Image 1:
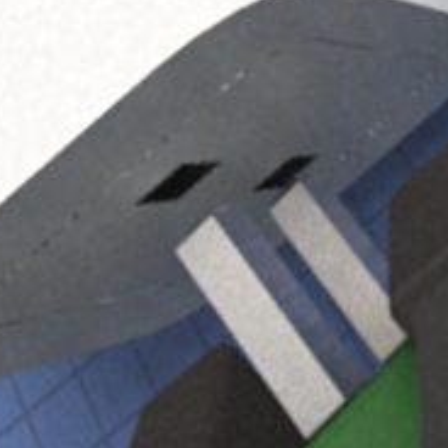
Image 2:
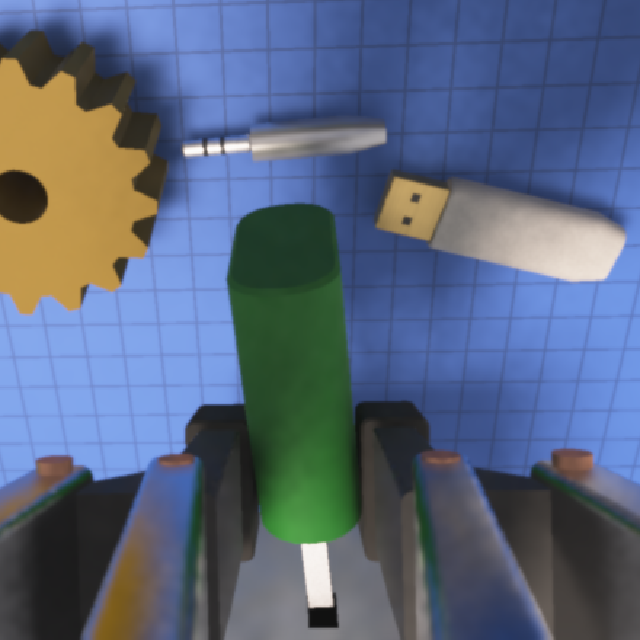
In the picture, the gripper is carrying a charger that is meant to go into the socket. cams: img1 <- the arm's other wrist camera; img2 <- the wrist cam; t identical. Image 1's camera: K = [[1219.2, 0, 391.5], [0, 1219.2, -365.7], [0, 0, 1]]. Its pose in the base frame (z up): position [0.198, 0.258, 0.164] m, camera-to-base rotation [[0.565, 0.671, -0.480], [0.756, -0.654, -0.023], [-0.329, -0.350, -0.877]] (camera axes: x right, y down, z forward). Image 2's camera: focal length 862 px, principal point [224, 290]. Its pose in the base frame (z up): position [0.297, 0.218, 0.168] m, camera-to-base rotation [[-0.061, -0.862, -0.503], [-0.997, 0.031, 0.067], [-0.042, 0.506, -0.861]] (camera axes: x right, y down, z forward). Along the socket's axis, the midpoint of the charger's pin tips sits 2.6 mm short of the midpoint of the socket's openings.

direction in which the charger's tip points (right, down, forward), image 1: [-0.66, -0.65, 0.38]
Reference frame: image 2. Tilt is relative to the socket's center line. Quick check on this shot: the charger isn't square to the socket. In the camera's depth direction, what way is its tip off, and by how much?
Toward the camera, 6°
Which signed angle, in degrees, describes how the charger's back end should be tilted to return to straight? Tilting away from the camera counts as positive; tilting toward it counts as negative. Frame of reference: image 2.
-6°
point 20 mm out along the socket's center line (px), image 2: [317, 482]
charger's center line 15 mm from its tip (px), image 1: [358, 347]
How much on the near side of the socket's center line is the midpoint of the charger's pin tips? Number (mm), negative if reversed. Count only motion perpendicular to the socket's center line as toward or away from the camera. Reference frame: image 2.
0.0
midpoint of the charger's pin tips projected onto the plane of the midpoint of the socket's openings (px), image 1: [237, 177]
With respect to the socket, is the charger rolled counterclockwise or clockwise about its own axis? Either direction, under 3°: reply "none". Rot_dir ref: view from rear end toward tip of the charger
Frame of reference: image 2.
none
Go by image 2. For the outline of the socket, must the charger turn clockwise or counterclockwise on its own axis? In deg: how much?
1° counterclockwise
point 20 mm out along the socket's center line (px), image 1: [359, 386]
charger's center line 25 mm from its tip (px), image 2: [306, 439]
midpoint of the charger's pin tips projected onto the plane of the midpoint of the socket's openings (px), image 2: [319, 562]
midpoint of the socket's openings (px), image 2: [319, 562]
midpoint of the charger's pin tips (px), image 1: [252, 202]
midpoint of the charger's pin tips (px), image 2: [319, 552]
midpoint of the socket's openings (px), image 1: [237, 177]
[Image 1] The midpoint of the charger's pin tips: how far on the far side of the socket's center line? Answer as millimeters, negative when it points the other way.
0.0
